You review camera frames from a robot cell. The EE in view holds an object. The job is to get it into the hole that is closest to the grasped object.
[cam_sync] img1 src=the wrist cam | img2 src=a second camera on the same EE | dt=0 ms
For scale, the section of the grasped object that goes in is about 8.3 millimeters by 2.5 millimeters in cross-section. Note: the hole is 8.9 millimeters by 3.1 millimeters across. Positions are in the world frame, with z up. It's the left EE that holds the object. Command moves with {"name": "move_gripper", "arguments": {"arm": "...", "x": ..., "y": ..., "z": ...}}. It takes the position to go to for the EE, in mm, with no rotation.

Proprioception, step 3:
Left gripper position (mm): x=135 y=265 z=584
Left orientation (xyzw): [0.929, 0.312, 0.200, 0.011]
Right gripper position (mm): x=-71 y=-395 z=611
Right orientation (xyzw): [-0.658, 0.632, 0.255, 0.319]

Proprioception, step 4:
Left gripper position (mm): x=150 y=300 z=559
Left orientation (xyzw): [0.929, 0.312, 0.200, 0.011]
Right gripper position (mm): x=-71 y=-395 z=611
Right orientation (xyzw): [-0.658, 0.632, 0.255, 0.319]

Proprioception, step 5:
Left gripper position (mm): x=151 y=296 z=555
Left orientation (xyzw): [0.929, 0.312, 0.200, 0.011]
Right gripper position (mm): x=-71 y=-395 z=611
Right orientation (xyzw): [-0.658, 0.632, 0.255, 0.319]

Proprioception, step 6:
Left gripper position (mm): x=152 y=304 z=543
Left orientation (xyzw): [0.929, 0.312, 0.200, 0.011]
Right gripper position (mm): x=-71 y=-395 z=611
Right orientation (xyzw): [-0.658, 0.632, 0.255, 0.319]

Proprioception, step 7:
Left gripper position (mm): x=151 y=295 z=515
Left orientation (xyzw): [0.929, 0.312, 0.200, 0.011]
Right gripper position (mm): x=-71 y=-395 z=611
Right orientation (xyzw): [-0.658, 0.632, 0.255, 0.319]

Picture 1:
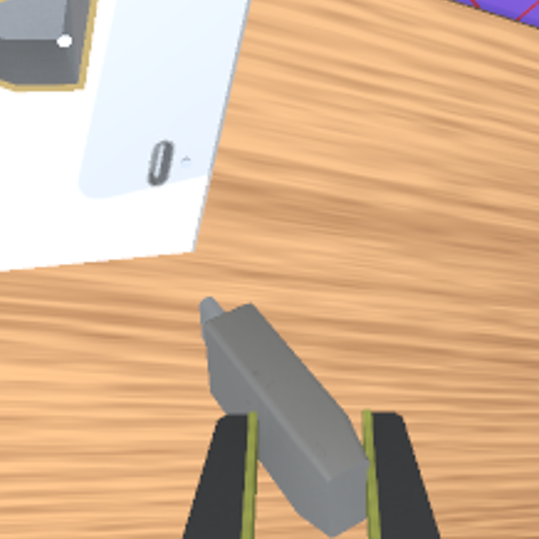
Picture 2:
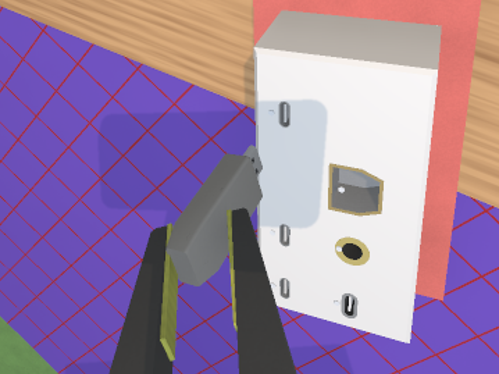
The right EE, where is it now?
x=-71 y=-395 z=611

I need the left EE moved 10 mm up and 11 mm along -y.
{"name": "move_gripper", "arguments": {"arm": "left", "x": 151, "y": 284, "z": 525}}

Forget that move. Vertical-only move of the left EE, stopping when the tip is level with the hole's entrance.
{"name": "move_gripper", "arguments": {"arm": "left", "x": 151, "y": 295, "z": 484}}
